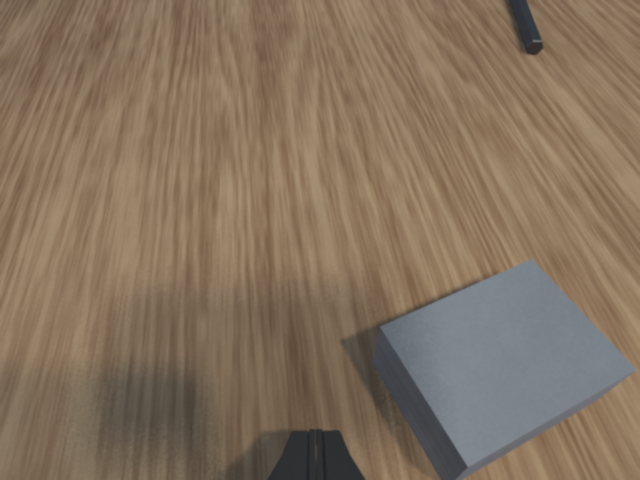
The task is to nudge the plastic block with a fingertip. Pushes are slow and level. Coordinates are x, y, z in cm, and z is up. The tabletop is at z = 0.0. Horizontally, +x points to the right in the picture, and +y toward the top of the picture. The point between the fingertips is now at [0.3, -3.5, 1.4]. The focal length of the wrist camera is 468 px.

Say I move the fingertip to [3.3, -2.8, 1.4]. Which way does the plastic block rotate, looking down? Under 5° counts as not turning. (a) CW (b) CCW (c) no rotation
b
